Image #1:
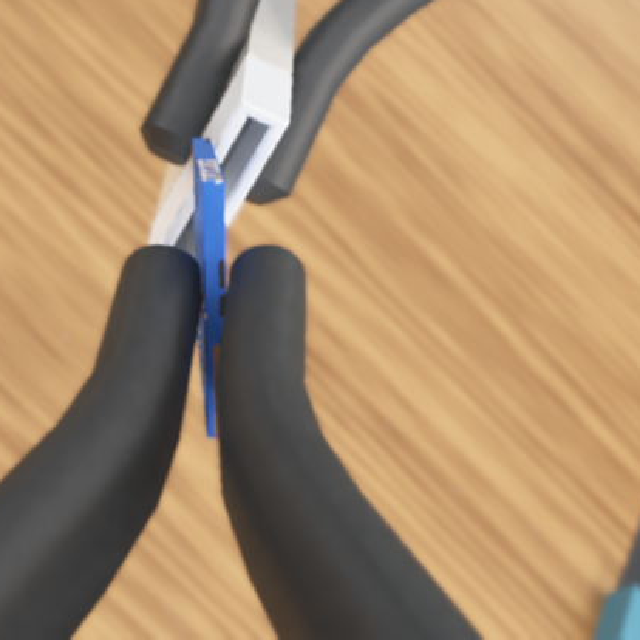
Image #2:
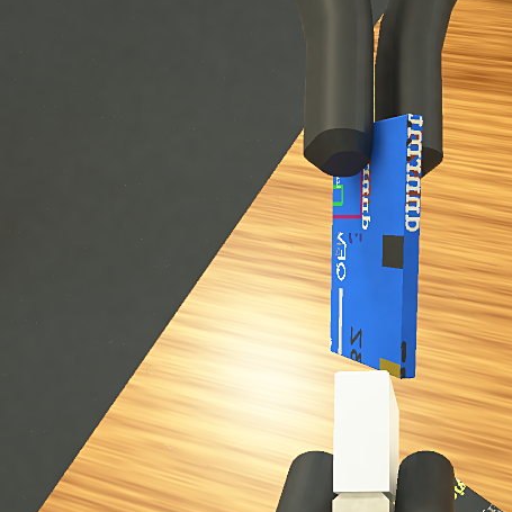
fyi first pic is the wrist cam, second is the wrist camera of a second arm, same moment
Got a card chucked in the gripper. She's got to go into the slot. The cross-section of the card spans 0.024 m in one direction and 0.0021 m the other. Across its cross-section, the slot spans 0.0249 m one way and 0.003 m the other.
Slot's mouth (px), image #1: (211, 203)
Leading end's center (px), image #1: (203, 238)
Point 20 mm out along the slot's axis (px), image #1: (195, 299)
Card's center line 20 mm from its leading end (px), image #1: (210, 279)
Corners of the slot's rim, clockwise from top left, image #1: (247, 117), (270, 128), (178, 284), (156, 274)
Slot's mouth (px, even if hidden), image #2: (370, 391)
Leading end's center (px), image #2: (368, 363)
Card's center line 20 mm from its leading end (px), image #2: (372, 215)
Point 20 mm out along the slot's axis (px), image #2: (371, 248)
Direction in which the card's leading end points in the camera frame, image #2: [-0.03, 0.99, 0.12]
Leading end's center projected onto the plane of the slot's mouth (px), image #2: (368, 394)
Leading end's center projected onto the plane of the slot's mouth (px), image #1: (206, 219)

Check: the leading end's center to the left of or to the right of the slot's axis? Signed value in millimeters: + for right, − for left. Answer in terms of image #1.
-0.3

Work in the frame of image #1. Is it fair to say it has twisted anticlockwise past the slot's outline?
Yes

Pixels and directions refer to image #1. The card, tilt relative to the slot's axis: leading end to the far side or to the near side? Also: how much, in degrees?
Far side, 21°

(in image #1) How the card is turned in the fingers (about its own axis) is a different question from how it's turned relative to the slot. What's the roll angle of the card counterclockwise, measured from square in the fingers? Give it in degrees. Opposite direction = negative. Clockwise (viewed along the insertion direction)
1

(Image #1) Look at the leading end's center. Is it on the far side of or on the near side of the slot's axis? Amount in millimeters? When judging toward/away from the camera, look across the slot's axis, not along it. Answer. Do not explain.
Far side, 2.3 mm

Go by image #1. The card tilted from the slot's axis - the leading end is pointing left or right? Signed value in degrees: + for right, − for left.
-4

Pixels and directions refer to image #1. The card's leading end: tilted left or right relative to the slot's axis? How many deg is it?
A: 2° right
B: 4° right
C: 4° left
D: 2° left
C

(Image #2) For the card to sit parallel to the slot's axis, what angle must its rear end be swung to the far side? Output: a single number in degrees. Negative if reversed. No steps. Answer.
21

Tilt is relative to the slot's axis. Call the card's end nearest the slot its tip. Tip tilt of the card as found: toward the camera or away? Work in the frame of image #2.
As found, the tip is tilted 21° away from the camera.
